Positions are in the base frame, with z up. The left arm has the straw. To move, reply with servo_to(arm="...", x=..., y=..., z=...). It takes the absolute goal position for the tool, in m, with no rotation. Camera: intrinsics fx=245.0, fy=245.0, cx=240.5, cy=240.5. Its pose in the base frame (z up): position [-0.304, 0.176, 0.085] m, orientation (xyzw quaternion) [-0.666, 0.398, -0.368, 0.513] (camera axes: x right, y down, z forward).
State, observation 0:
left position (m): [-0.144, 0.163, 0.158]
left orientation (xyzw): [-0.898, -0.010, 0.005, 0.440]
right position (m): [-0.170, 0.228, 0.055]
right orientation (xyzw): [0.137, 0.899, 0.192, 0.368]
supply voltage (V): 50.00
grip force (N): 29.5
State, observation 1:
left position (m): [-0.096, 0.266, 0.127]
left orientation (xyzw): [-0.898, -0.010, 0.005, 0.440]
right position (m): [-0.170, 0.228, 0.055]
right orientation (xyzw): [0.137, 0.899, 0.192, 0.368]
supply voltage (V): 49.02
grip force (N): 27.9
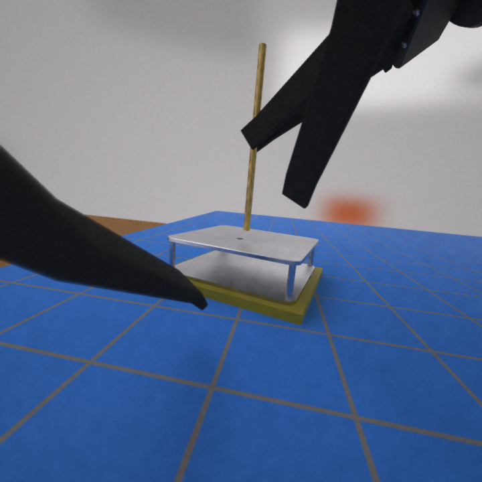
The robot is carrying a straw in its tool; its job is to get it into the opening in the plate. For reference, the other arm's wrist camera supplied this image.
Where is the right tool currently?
[-0.170, 0.228, 0.055]
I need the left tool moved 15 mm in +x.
servo_to(arm="left", x=-0.081, y=0.266, z=0.127)
